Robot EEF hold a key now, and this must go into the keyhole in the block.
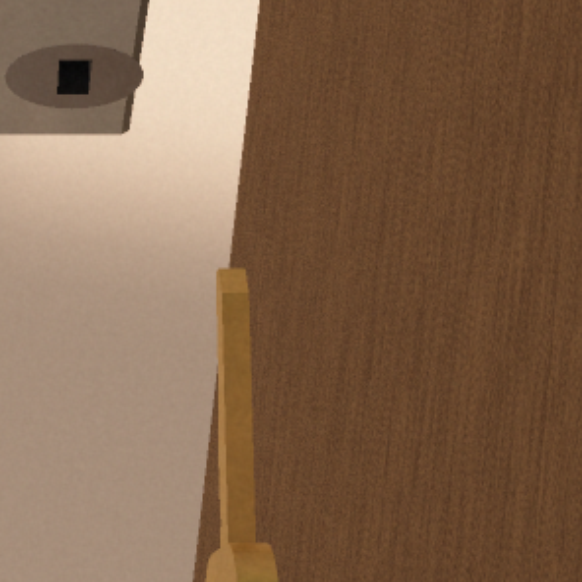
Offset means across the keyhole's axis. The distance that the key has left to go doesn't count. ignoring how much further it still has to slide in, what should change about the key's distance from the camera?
make it closer
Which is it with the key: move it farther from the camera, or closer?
Move it closer to the camera, 22 mm.
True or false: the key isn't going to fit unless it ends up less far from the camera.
True
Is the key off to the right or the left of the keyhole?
It's off to the right.
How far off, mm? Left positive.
-14 mm
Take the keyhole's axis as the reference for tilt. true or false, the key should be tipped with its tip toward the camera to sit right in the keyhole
false
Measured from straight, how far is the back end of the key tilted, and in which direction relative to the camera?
7°, away from the camera
